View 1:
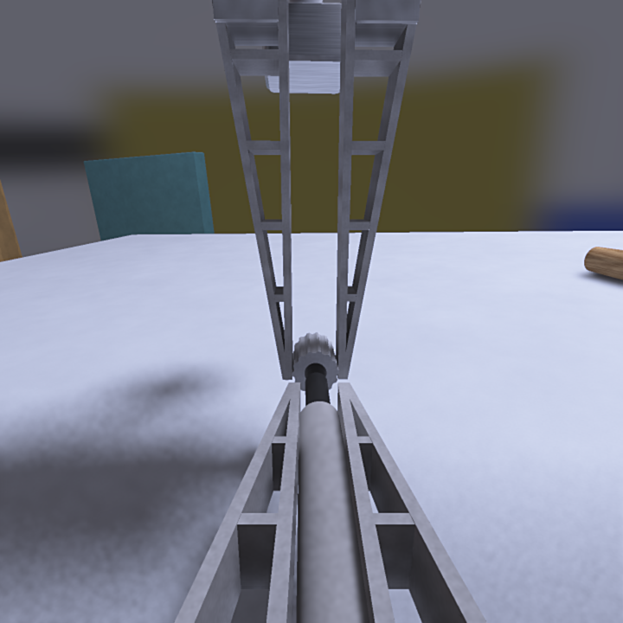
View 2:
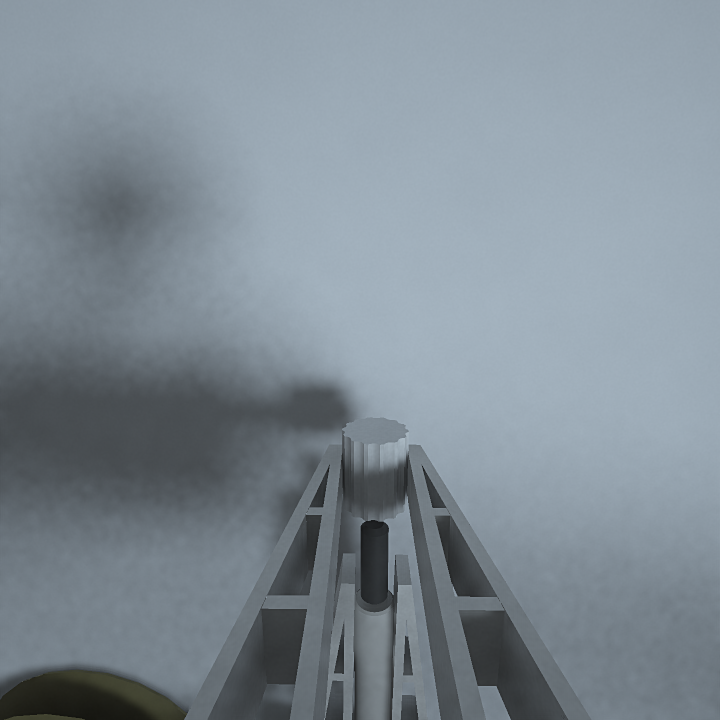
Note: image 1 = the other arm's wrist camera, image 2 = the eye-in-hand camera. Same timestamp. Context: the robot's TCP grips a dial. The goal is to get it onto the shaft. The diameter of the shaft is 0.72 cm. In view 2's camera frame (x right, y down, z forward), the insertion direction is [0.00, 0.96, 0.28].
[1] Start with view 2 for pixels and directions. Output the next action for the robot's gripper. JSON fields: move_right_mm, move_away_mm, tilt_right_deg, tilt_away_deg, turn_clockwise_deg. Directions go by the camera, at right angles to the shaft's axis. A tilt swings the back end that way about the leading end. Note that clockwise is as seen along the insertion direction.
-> {"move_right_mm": 0.0, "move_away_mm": 0.0, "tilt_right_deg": 0, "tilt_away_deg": 0, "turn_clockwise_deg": 0}
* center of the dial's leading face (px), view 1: [315, 373]
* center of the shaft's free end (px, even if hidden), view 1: [316, 381]
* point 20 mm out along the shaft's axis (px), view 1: [314, 357]
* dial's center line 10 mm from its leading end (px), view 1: [314, 361]
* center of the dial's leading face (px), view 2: [374, 502]
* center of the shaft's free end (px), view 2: [374, 523]
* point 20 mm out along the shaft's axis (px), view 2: [375, 451]
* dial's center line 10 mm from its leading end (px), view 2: [375, 466]
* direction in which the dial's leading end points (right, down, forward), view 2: [0.00, 0.96, 0.28]
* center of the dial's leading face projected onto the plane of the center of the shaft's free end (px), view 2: [374, 523]
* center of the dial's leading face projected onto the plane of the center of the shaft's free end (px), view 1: [316, 381]
